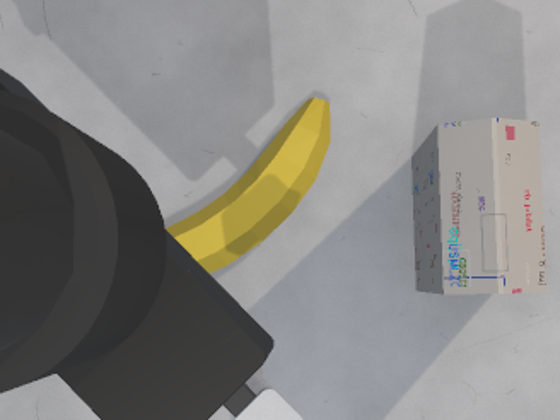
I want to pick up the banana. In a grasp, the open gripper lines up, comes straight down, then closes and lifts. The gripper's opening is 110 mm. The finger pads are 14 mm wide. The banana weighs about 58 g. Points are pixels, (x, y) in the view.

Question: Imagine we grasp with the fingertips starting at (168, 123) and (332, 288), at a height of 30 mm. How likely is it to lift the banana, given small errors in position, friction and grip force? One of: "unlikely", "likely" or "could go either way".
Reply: unlikely
